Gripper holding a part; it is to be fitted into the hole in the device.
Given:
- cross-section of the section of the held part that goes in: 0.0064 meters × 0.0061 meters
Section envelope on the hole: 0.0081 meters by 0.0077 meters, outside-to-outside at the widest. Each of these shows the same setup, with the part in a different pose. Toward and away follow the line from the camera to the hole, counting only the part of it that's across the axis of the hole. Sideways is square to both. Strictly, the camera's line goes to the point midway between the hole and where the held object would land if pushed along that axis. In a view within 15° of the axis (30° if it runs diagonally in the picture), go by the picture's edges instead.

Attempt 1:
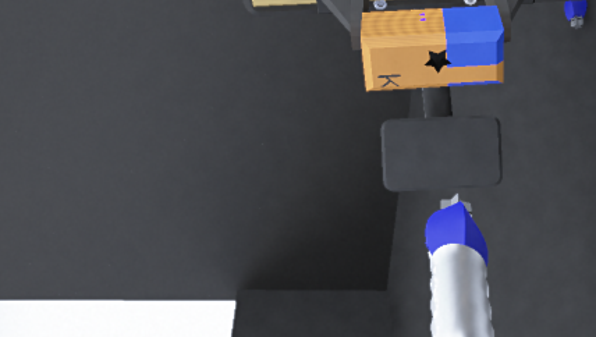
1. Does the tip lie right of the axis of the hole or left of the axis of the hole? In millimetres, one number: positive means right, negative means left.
0.0
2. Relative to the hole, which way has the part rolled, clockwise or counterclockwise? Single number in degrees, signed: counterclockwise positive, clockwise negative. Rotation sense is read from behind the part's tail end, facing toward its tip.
25
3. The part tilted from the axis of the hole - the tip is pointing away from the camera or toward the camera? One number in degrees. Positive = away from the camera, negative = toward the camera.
3
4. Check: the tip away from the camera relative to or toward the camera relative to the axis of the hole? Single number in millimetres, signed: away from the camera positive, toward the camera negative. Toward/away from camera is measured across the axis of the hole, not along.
0.0

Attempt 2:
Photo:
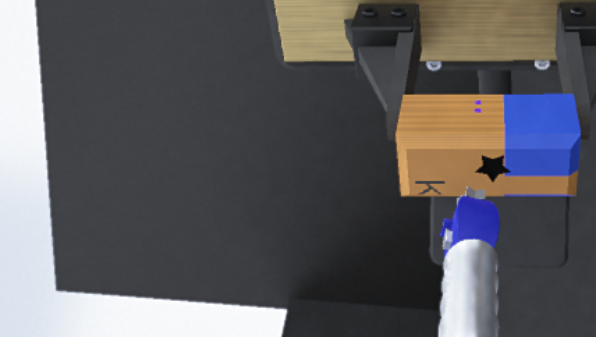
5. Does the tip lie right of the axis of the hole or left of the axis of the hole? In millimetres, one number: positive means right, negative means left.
-4.2
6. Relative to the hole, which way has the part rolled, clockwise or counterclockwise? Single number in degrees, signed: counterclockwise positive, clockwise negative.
-14
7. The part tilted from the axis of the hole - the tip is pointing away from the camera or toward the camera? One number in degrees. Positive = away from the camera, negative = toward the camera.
0
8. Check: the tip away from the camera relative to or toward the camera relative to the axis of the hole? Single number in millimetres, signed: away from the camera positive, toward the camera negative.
0.3

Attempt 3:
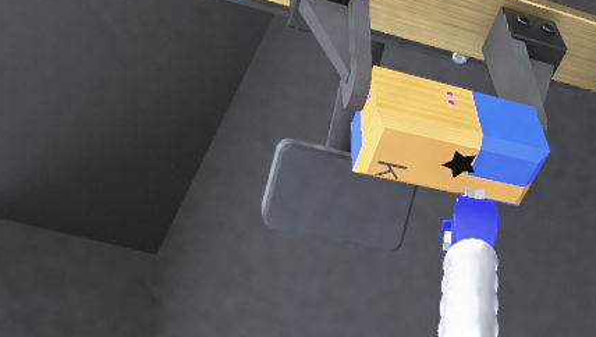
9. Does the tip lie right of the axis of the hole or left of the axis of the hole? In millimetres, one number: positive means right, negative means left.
1.2
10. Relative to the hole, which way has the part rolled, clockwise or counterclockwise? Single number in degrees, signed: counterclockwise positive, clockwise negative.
11
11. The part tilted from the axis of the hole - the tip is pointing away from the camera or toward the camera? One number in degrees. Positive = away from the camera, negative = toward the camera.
5
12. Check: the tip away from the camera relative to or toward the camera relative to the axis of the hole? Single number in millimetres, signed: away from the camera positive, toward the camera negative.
1.9

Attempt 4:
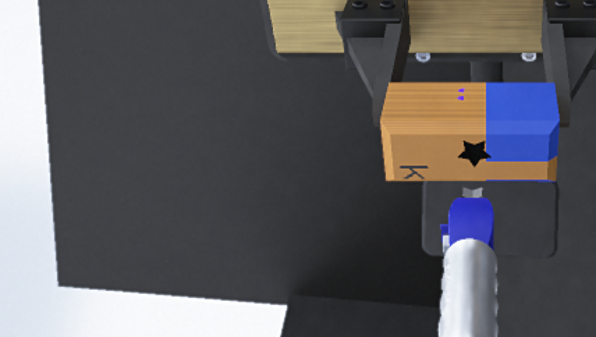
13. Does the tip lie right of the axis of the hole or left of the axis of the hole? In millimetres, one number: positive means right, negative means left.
0.0
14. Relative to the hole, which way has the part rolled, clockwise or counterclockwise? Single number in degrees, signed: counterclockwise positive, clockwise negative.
0
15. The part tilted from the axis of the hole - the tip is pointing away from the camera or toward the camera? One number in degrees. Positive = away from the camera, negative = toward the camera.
0
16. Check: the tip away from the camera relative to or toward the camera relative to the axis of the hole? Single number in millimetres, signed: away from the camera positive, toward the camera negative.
0.0

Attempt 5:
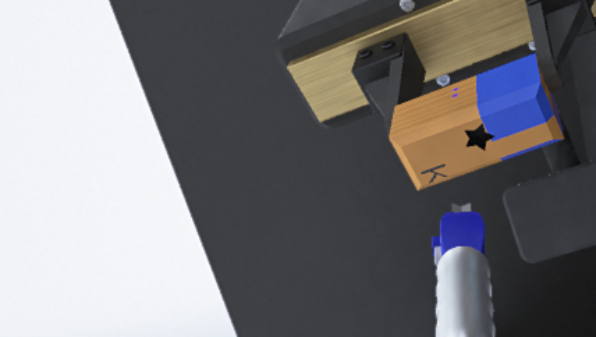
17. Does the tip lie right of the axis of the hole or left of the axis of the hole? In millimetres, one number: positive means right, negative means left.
-3.9
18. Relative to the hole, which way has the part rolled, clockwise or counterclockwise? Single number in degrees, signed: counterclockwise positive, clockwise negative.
-22
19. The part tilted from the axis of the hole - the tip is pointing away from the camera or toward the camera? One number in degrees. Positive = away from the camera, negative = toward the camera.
2
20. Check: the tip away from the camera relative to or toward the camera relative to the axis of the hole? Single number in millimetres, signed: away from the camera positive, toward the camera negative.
1.5

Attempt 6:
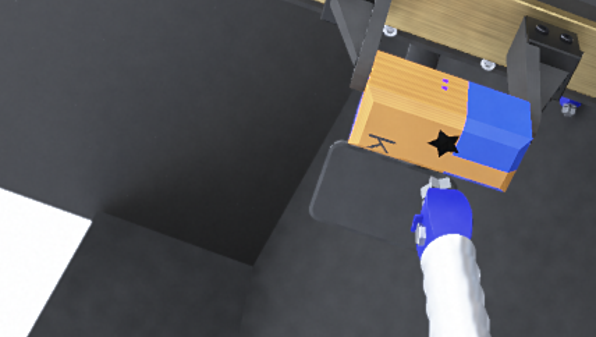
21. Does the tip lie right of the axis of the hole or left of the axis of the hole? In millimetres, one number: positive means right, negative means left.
-0.9
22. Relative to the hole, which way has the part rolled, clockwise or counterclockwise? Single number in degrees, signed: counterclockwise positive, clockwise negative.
7
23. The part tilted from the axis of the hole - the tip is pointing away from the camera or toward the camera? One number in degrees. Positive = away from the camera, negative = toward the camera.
-4
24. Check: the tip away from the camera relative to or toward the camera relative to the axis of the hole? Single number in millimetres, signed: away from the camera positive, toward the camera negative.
-4.3

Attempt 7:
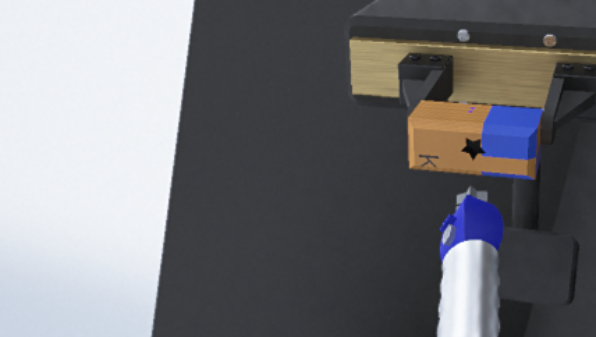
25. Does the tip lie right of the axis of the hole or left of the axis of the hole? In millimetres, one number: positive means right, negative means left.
5.0
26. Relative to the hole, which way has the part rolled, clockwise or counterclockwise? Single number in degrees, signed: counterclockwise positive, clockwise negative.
-28
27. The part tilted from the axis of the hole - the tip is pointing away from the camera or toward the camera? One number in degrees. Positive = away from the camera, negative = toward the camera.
-8
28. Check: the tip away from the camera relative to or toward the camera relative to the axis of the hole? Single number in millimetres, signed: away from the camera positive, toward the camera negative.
-22.0

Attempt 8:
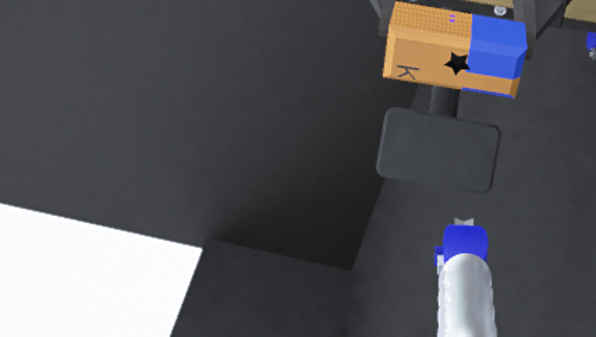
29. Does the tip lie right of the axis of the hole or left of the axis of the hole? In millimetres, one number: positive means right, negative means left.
4.0
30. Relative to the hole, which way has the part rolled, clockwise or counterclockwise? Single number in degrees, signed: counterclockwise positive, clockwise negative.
6
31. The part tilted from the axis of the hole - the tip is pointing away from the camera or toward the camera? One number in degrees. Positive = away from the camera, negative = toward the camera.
11
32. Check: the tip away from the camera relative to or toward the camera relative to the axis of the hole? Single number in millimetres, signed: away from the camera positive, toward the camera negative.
2.3
